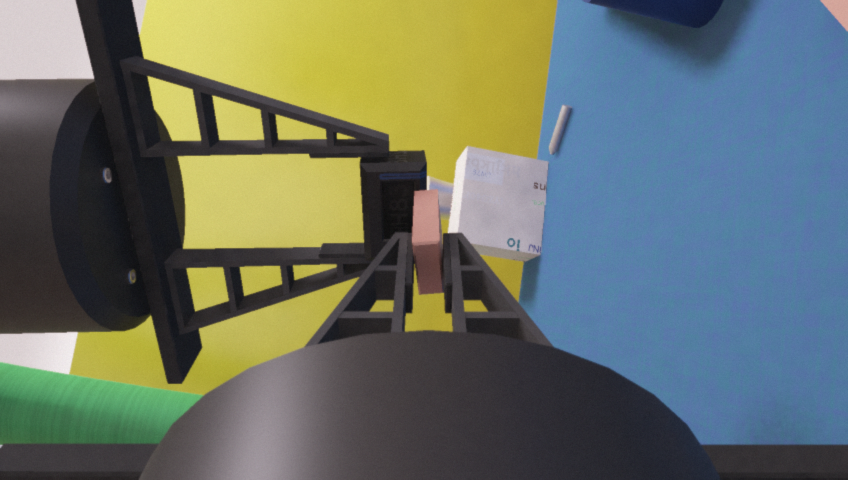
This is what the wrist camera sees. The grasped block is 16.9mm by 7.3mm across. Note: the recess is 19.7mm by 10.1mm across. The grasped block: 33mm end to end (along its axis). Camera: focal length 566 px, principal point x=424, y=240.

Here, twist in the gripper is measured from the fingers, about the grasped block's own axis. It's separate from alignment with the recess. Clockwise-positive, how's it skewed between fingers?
-6°
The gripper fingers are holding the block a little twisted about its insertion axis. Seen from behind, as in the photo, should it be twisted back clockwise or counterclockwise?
Clockwise
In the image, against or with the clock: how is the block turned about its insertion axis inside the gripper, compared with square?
against the clock
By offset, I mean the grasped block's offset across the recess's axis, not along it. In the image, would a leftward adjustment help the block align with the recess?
Yes
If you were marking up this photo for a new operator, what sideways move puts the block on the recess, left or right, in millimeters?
Left, 9.6 mm
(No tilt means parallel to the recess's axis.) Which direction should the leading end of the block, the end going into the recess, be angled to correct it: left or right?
left
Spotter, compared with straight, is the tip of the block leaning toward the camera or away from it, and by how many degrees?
Toward the camera, 5°
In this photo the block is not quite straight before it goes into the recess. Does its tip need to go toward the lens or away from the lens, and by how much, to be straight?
Away from the lens, 5°
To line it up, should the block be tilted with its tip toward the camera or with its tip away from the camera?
Tilt it 5° with its tip away from the camera.
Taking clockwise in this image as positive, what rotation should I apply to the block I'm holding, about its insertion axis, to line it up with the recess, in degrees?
+6°
